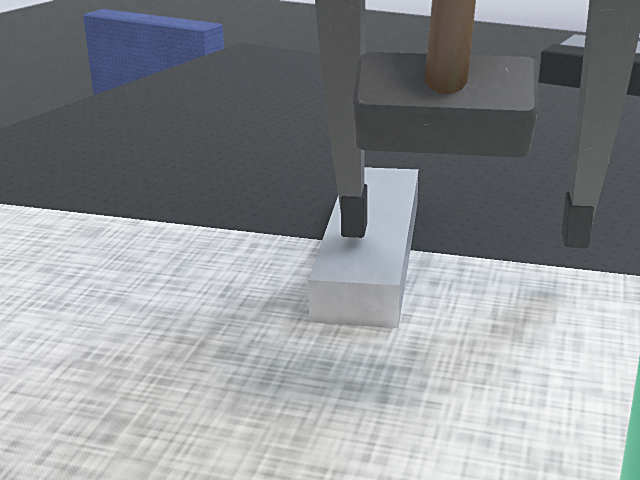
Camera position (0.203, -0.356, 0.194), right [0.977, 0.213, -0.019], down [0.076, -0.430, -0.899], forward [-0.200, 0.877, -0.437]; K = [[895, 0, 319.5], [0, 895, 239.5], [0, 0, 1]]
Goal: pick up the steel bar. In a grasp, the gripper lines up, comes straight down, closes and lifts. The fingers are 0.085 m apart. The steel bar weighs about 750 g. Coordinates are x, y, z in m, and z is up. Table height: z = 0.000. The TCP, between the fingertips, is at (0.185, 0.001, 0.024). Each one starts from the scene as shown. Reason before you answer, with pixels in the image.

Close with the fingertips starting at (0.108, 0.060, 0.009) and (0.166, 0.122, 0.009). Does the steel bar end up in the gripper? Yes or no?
Open fingertips: (319, 203) and (442, 166)
Their height above the table: 0.009 m
Way in: clear.
The fingers overlap it by 0.012 m from their tips.
They meet a corner or a slope.
That's too steep for friction to hold.
Answer: No

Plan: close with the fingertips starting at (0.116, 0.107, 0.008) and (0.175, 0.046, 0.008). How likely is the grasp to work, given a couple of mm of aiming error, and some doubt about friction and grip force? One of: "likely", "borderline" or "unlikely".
Open fingertips: (350, 171) and (446, 224)
Their height above the table: 0.008 m
Way in: clear.
The fingers overlap it by 0.012 m from their tips.
They meet a corner or a slope.
That's too steep for friction to hold.
Answer: unlikely

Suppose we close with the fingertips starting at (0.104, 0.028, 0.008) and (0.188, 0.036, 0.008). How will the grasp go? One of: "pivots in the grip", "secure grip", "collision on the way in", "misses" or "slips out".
Open fingertips: (296, 228) and (472, 234)
Their height above the table: 0.008 m
Way in: clear.
The fingers overlap it by 0.012 m from their tips.
Width at the pads: 0.037 m
Once gripped, the pads press on it head-on.
Weight: about 750 g
Center of mass: (370, 237), 0.011 m horizontally from the middle of where it's gripped
The pads can hold that.
Answer: secure grip

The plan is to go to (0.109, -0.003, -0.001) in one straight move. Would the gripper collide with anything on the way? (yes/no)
Path of the gripper's tip: (462, 234) to (292, 275)
Height above the table: 0.024 m to -0.001 m
After 0.013 m, a finger hits the steel bar at (337, 230).
Answer: yes

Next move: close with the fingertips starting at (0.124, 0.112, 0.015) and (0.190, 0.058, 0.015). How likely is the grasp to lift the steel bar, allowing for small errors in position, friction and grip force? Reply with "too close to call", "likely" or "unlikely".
Open fingertips: (366, 158) and (479, 204)
Their height above the table: 0.015 m
Way in: clear.
The fingers overlap it by 0.005 m from their tips.
They meet a corner or a slope.
That's too steep for friction to hold.
Answer: unlikely

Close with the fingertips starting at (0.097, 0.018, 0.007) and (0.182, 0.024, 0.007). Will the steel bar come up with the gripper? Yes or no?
Open fingertips: (278, 239) and (456, 247)
Their height above the table: 0.007 m
Way in: clear.
The fingers overlap it by 0.013 m from their tips.
Width at the pads: 0.037 m
Once gripped, the pads press on it head-on.
Weight: about 750 g
Center of mass: (370, 237), 0.001 m horizontally from the middle of where it's gripped
The pads can hold that.
Answer: Yes

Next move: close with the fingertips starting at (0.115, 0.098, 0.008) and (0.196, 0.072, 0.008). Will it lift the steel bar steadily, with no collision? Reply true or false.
Open fingertips: (345, 177) and (491, 206)
Their height above the table: 0.008 m
Way in: clear.
The fingers overlap it by 0.012 m from their tips.
They meet a corner or a slope.
That's too steep for friction to hold.
Answer: false
